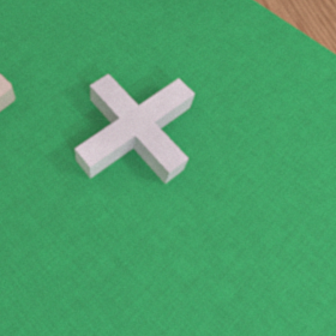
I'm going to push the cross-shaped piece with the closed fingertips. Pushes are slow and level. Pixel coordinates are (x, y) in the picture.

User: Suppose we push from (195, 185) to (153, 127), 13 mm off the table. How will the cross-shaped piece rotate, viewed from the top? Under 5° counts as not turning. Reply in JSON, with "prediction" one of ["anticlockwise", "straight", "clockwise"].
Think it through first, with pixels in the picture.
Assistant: In the picture, it goes mostly up.
The center of mass is at (135, 126).
The push's line passes right of the center of mass.
Pushing up, right of the center of mass, turns it counterclockwise.
Answer: {"prediction": "anticlockwise"}
